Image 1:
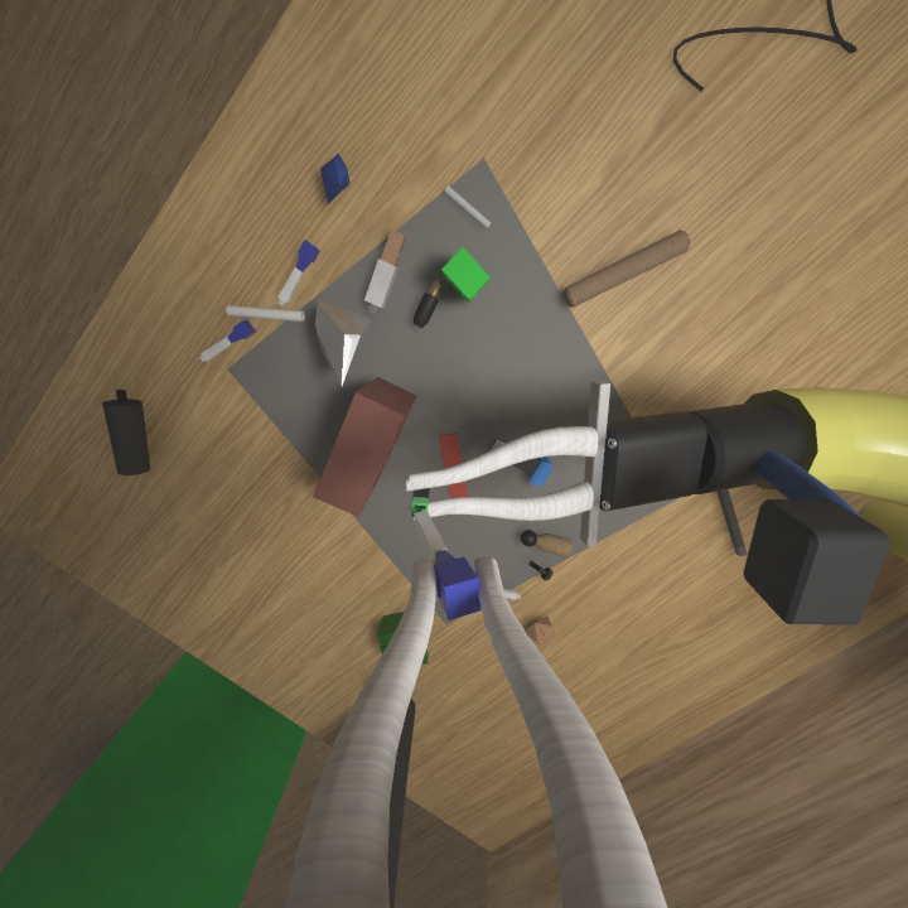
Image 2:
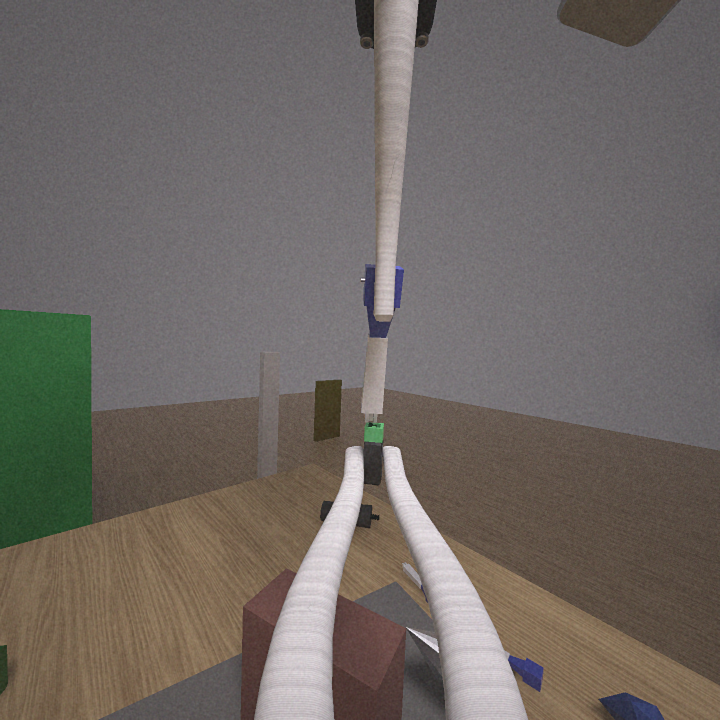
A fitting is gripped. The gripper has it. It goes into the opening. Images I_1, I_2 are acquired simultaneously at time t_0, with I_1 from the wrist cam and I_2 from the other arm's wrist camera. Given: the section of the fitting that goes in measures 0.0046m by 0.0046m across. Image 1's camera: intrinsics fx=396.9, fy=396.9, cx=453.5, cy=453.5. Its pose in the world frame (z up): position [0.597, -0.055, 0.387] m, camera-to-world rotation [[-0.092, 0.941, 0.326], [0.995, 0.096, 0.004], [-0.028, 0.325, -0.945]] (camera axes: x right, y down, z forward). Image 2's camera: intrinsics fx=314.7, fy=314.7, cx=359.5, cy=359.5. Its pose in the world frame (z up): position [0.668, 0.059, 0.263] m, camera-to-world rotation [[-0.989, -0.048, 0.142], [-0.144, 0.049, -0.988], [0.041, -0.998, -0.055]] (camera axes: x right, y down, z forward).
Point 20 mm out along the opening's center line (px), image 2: [376, 376]
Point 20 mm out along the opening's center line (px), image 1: [417, 534]
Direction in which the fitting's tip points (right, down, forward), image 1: [-0.30, -0.27, 0.91]

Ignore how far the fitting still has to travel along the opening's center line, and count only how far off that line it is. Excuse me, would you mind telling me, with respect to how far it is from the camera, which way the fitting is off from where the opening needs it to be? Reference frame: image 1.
Too far from the camera

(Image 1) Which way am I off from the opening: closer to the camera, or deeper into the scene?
Deeper into the scene.
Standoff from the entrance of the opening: 0.22 cm

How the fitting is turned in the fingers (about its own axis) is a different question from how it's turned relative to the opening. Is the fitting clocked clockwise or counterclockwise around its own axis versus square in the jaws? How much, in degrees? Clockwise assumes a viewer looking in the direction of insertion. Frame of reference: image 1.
Can't tell exactly from this view: somewhere between 1.0° clockwise and 27.0° counterclockwise. I'd look again from closer, or from another side.
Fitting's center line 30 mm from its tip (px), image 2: [376, 350]
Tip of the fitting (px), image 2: [370, 419]

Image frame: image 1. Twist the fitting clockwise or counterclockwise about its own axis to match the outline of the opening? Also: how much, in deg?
Can't tell exactly from this view: somewhere between 33.0° clockwise and 5.0° clockwise. I'd look again from closer, or from another side.
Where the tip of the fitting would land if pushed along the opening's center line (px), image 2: [370, 425]
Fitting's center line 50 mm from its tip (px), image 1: [453, 581]

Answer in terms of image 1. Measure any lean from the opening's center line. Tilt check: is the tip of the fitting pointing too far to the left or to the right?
left

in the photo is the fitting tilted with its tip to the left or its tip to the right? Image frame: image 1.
left

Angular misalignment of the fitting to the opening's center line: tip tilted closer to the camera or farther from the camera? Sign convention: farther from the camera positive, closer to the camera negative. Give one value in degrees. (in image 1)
4.6
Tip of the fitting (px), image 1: [419, 516]
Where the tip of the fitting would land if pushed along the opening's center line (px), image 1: [419, 513]
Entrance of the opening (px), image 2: [374, 425]
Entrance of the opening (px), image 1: [419, 510]
